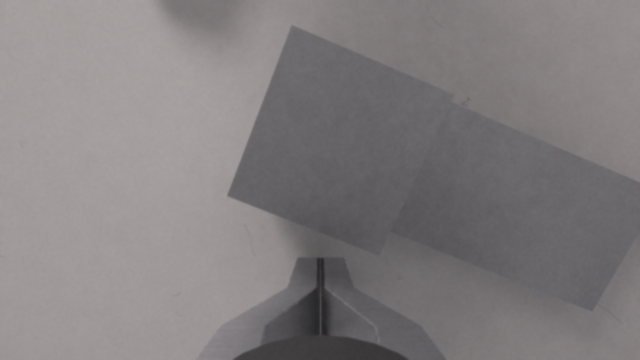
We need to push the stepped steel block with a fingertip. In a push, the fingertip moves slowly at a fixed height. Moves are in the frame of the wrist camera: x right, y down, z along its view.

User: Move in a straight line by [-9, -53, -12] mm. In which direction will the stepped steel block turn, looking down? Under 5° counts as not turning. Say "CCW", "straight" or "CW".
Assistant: CW
